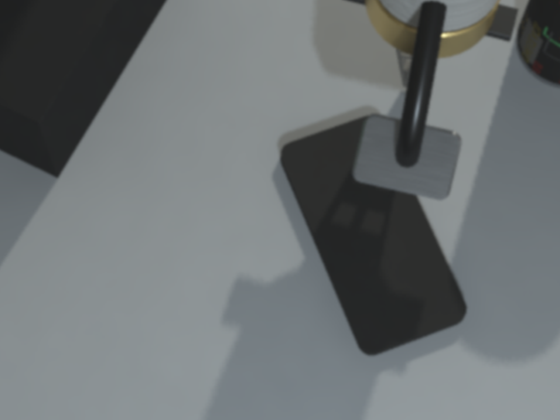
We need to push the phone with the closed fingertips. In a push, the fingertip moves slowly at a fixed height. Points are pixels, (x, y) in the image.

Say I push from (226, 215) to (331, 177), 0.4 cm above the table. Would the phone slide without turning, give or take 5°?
No
